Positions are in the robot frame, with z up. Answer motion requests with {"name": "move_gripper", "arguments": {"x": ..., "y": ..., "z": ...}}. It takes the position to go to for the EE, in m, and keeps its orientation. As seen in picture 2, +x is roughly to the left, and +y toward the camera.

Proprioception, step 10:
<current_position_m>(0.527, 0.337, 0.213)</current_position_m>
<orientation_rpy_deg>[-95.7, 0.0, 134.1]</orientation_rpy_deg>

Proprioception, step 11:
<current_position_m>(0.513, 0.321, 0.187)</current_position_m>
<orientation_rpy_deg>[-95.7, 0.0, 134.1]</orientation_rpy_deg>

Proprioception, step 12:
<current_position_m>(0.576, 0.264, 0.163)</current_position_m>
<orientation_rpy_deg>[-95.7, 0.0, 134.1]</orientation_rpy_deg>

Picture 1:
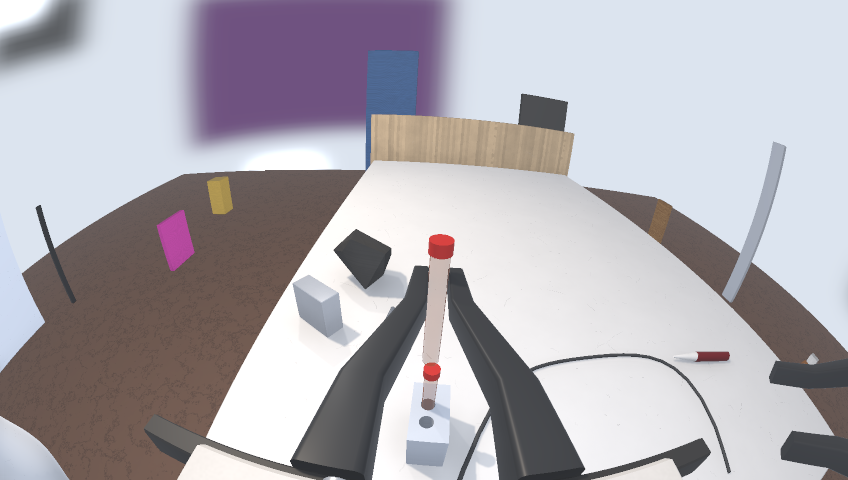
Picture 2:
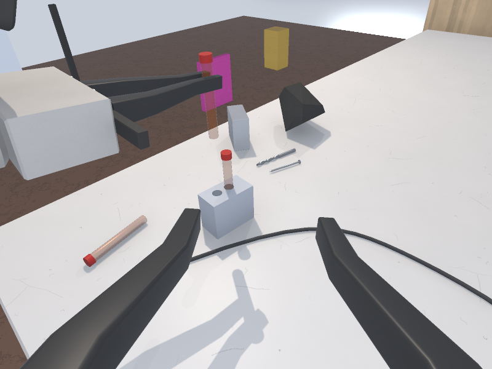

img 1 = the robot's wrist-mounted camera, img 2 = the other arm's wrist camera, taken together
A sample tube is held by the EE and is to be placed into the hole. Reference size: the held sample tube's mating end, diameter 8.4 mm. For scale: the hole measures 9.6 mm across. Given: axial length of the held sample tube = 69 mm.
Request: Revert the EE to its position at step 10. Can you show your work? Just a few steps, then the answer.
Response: Now at (0.576, 0.264, 0.163)
Move by (-0.049, 0.073, 0.050)
x: 0.576 - 0.049 = 0.527
y: 0.264 + 0.073 = 0.337
z: 0.163 + 0.050 = 0.213
Answer: {"name": "move_gripper", "arguments": {"x": 0.527, "y": 0.337, "z": 0.213}}
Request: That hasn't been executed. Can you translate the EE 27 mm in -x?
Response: {"name": "move_gripper", "arguments": {"x": 0.549, "y": 0.264, "z": 0.163}}
